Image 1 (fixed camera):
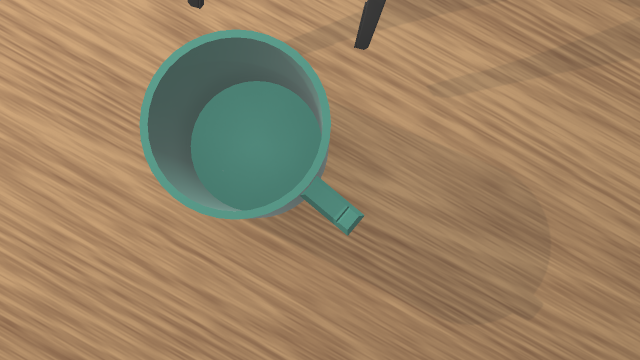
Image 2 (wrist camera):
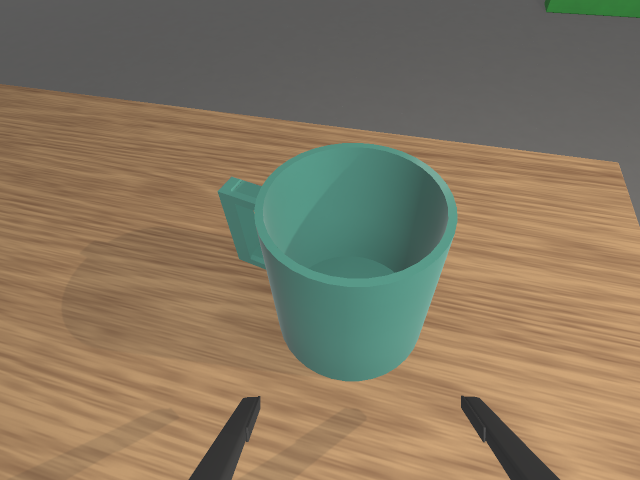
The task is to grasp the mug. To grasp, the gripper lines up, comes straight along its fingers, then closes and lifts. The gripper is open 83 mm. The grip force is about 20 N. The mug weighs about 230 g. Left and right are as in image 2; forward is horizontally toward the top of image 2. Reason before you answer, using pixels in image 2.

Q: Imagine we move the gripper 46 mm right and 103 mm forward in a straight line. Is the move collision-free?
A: Path of the gripper's tip: (359, 401) to (427, 218)
Height above the table: 33 mm to 33 mm
After 33 mm, a finger hits the mug at (295, 330).
Answer: No
